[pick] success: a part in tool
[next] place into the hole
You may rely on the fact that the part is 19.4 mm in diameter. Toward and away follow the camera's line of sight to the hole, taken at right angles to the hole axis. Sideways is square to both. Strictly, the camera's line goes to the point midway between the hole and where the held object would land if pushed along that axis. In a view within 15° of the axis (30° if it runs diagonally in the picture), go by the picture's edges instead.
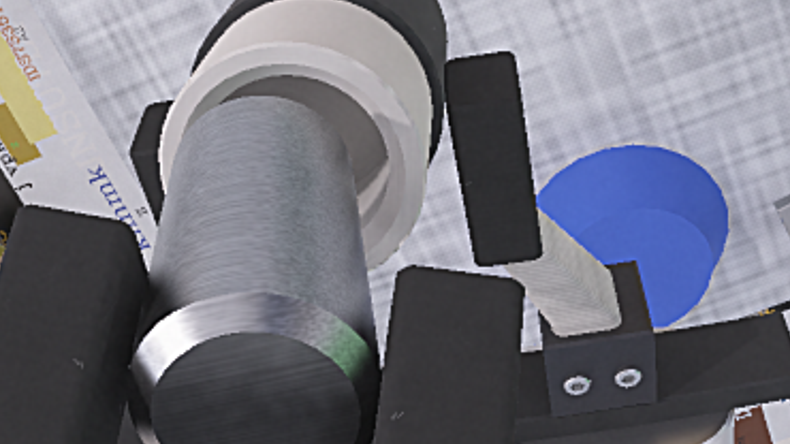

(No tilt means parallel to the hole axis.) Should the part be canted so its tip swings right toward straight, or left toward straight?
Right
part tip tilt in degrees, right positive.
-9
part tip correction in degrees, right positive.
9
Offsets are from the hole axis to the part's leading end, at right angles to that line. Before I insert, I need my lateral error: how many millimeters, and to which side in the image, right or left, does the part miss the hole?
2.8 mm, left
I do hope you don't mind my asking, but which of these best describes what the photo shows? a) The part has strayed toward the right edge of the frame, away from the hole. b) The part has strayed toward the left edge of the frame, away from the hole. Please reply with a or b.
b
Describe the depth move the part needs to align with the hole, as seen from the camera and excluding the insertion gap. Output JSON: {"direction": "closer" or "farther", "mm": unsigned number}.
{"direction": "farther", "mm": 0.8}
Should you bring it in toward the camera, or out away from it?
Out away from it
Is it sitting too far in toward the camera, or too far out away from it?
Too far in toward the camera
